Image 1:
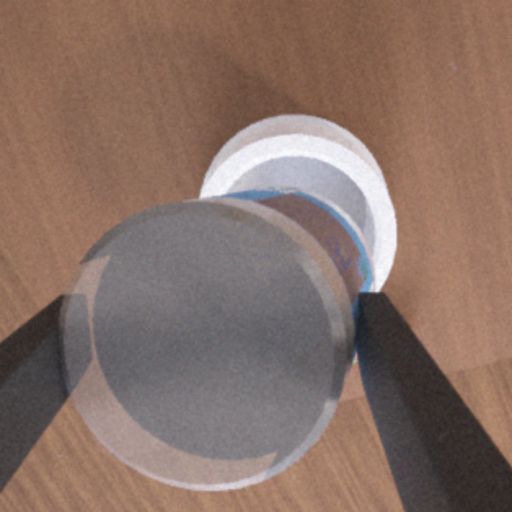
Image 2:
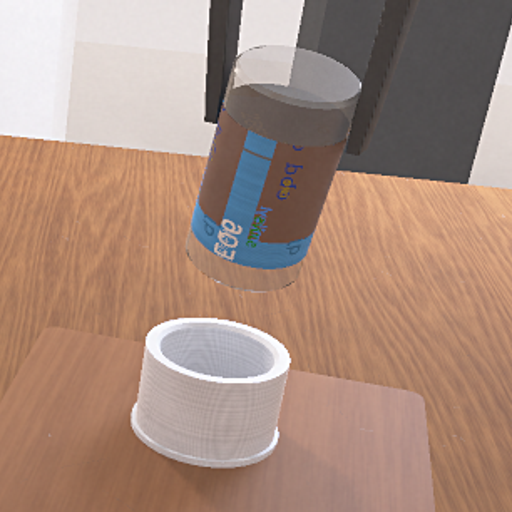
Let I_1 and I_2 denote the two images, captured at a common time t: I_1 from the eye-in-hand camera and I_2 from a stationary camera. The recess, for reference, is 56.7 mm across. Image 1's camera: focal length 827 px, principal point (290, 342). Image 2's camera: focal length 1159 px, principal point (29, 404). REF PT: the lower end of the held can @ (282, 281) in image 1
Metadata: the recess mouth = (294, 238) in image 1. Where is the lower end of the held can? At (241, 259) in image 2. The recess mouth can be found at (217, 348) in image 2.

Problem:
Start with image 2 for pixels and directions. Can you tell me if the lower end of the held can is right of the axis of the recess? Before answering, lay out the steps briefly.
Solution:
Leading end at (241, 259), recess at (217, 348)
Gap along the axis ≈ 48.0 mm
Pushed straight in, it lands at (225, 350)
Its miss has a component of 7.8 px right
Scale that way ≈ 2.06 px/mm
Offset = 7.8 / 2.06 = 3.8 mm
Answer: Yes

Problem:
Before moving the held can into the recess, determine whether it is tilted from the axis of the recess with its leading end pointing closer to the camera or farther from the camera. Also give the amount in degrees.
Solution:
11° farther

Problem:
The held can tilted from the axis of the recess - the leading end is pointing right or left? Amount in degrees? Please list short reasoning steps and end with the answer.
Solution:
Leading end at (241, 259)
50 mm back along its center line: (270, 166)
If it were straight, that would be at (260, 155)
The difference has a component of 11.7 px right
At about 2.28 px/mm, that's 11.7 / 2.28 = 5.1 mm
Its tail end leans asin(5.1 / 50) = 6° that way, so its leading end points left
Answer: 6° left
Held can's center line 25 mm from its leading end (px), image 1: (266, 294)
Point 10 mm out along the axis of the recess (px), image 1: (294, 246)
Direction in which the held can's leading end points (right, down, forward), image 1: [0.16, -0.21, 0.96]
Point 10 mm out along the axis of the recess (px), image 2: (220, 330)
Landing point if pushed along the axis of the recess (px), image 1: (283, 241)
